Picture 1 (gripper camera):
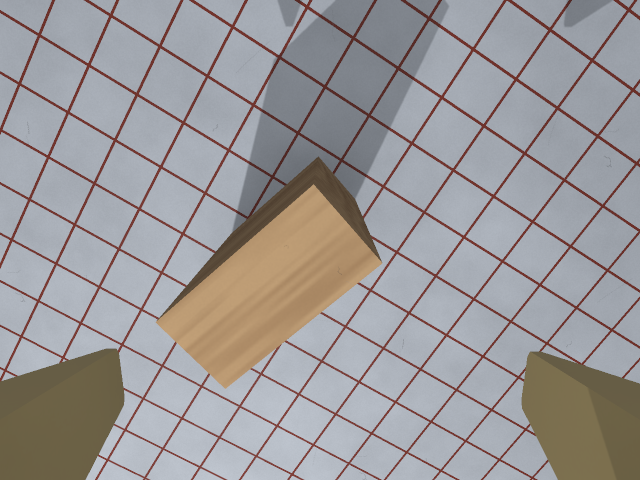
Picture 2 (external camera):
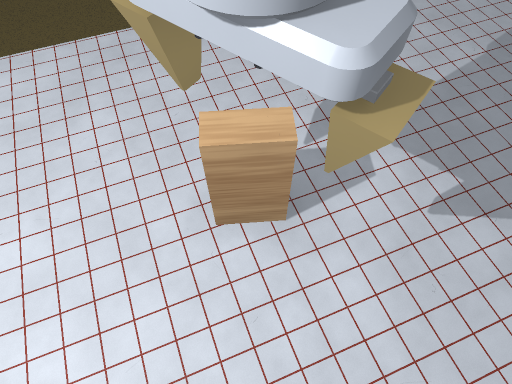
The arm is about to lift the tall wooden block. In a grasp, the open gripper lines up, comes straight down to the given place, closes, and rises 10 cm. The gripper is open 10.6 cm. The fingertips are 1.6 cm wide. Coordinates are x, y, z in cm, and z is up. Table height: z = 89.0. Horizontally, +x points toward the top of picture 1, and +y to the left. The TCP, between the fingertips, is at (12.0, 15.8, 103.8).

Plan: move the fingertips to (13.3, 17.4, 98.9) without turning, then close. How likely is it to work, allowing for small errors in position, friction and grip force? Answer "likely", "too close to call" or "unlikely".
likely

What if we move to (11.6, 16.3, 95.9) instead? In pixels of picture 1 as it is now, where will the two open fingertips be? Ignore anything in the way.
(191, 284) and (431, 285)

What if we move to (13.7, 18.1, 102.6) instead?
(53, 299) and (429, 301)

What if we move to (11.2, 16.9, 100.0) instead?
(140, 337) and (439, 339)

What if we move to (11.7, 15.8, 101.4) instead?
(156, 342) and (489, 344)

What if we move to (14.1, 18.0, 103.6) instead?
(29, 301) and (445, 304)

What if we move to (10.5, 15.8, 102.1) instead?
(151, 390) and (494, 393)
